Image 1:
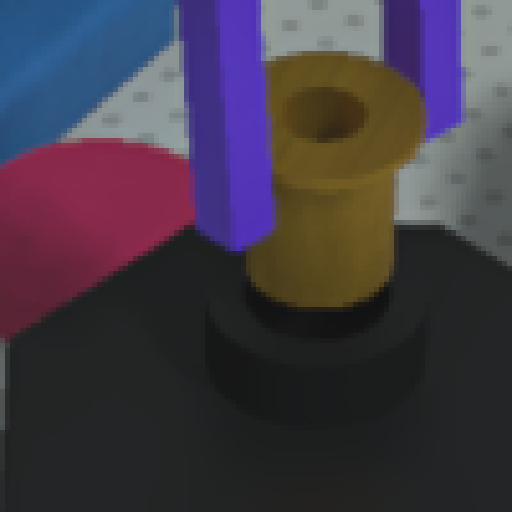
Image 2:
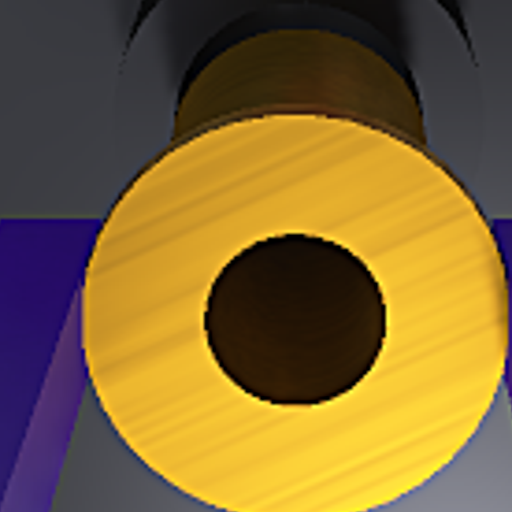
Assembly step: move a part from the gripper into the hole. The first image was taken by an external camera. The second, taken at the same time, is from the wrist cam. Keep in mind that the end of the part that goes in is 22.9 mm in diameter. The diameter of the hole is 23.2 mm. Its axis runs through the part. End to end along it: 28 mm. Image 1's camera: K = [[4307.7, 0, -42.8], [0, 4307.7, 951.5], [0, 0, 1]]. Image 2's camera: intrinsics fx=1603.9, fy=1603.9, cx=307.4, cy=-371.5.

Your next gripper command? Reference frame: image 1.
It's lined up and straight, so push it straight in.

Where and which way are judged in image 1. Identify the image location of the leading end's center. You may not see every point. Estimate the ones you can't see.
[318, 259]

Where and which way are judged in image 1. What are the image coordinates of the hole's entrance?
[317, 292]

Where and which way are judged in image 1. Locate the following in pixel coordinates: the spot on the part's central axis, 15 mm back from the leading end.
[321, 183]

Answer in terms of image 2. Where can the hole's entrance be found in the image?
[298, 122]

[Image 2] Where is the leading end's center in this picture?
[299, 152]

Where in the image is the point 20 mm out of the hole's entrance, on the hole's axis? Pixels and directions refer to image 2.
[297, 224]

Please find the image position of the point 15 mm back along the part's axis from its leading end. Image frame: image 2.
[297, 233]

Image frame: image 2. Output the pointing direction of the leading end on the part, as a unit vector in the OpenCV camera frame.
[0.00, -0.11, 0.99]

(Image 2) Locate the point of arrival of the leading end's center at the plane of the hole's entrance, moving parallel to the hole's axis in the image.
[299, 122]

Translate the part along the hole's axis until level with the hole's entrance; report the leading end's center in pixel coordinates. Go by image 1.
[317, 291]

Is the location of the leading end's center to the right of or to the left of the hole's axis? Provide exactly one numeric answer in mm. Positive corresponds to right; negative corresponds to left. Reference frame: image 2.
+0.1
